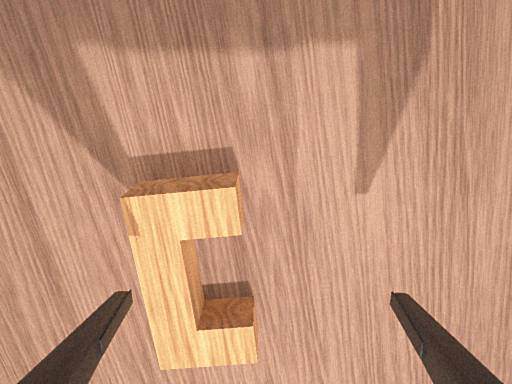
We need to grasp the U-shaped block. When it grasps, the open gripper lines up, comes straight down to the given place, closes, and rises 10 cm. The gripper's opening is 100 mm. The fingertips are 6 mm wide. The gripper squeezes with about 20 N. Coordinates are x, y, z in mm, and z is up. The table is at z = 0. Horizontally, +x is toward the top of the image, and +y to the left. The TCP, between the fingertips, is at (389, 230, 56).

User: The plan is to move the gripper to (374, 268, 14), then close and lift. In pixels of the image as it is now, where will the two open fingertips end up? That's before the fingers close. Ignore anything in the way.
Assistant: (90, 272) and (284, 273)

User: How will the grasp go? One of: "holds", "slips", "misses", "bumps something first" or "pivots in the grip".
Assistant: holds
